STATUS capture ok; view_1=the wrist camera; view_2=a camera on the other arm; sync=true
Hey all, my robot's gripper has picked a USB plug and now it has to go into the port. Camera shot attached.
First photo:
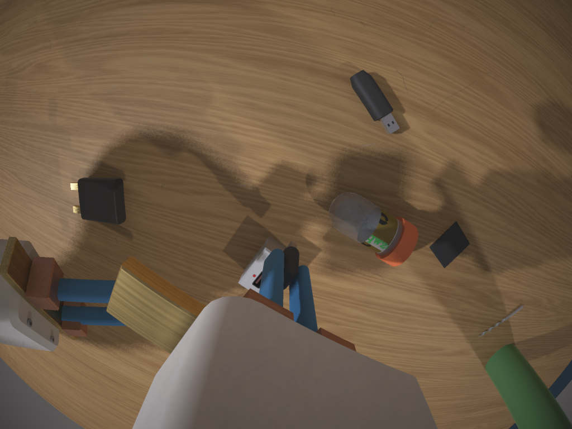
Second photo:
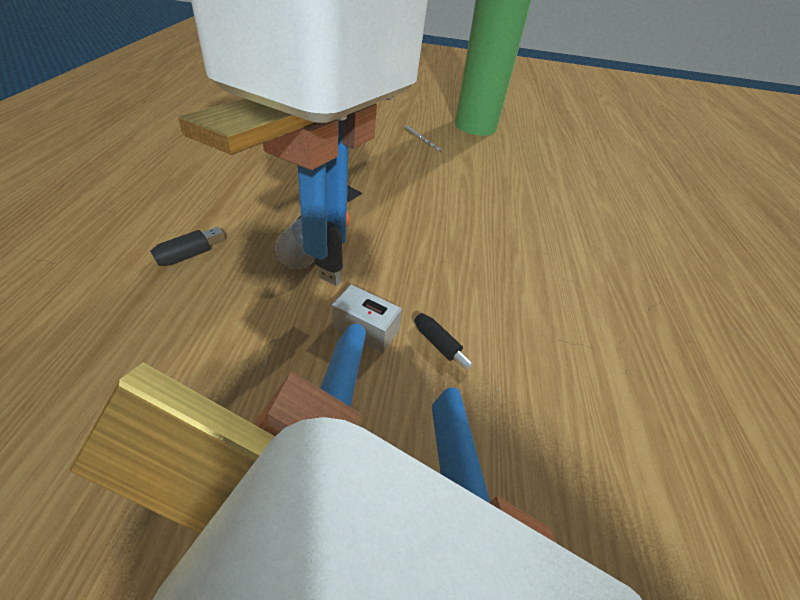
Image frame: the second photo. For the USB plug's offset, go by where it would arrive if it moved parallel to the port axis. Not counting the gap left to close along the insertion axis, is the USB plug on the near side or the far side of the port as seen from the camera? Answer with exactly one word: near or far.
far

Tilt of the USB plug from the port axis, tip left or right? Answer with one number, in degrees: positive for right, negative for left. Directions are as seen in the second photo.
0
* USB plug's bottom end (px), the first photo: (288, 249)
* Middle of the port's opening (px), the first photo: (260, 279)
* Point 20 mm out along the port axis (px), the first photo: (255, 295)
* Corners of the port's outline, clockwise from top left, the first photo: (262, 271), (268, 275), (258, 287), (252, 283)
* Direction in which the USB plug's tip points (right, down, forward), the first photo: [0.07, -0.28, 0.96]
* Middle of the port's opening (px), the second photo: (374, 306)
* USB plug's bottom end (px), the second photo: (330, 279)
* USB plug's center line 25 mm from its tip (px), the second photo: (327, 246)
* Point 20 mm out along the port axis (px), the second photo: (376, 281)
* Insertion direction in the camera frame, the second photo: [-0.08, 0.66, 0.74]
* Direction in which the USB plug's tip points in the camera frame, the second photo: [-0.08, 0.66, 0.74]
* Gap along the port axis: 3 mm
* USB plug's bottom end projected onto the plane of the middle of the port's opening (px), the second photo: (330, 283)
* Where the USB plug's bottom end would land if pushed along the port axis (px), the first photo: (289, 247)

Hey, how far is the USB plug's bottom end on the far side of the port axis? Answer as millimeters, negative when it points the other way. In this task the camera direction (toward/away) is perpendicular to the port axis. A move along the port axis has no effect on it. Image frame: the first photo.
-28
